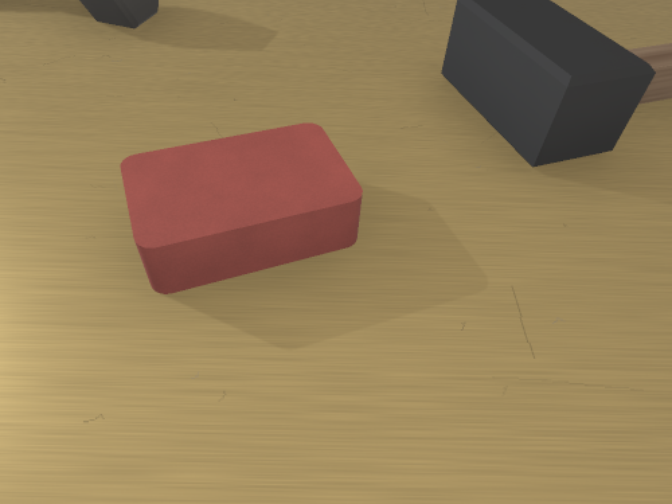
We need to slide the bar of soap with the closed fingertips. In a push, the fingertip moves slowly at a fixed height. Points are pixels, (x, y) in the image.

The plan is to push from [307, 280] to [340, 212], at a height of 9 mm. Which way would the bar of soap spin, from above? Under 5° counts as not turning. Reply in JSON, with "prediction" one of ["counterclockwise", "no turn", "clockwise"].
{"prediction": "counterclockwise"}

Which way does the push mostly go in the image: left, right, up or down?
up
